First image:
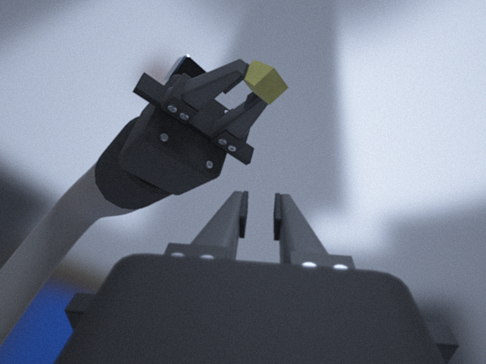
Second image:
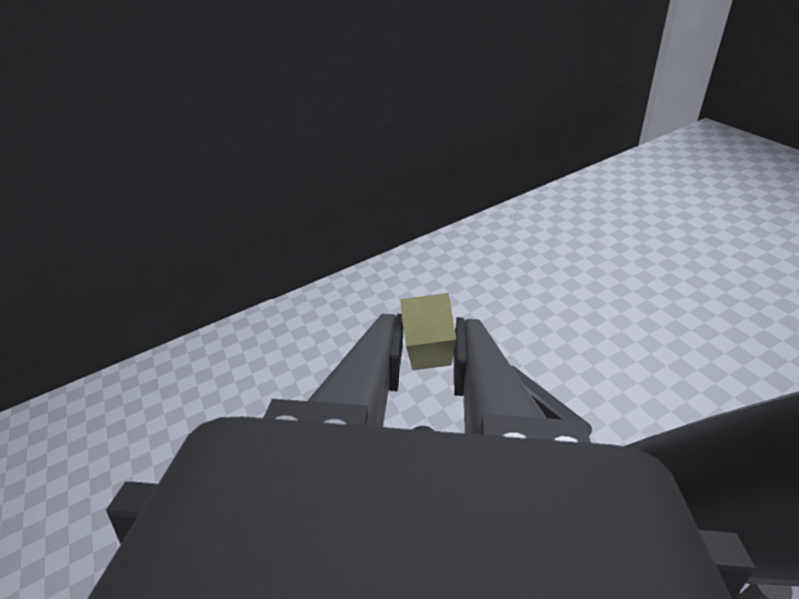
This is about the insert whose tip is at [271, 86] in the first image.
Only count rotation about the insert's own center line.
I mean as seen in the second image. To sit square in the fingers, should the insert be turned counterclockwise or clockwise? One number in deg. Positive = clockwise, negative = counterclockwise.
+11
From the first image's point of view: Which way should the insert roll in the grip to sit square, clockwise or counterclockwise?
counterclockwise
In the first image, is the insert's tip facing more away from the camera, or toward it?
toward
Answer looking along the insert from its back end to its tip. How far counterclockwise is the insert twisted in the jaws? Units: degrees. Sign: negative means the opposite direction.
+11
